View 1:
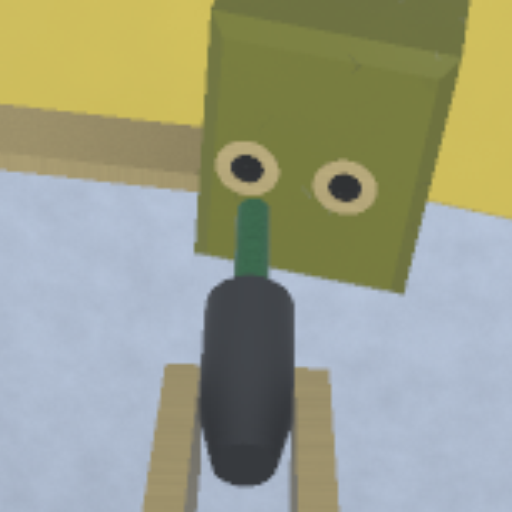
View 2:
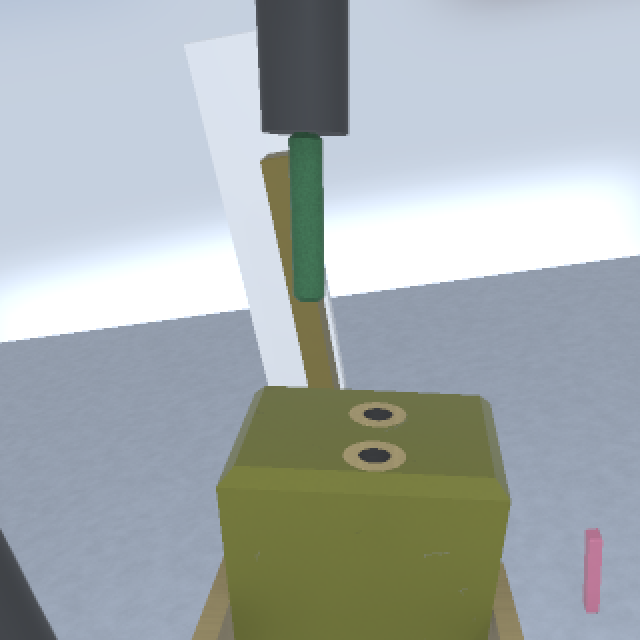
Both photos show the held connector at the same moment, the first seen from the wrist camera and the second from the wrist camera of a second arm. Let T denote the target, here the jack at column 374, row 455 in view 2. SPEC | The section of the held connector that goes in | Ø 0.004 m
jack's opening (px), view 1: (247, 168)
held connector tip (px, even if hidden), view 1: (253, 208)
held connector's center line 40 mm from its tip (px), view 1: (244, 460)
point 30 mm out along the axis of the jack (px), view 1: (200, 315)
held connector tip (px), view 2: (309, 300)
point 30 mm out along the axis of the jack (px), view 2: (382, 218)
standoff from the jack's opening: 19.4 mm
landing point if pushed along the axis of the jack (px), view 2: (312, 440)
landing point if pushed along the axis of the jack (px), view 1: (281, 117)
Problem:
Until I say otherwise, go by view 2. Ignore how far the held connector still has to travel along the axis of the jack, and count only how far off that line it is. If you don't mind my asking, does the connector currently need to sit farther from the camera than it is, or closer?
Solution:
closer
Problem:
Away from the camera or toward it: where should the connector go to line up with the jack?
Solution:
Toward it
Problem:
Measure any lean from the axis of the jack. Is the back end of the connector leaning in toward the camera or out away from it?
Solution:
away
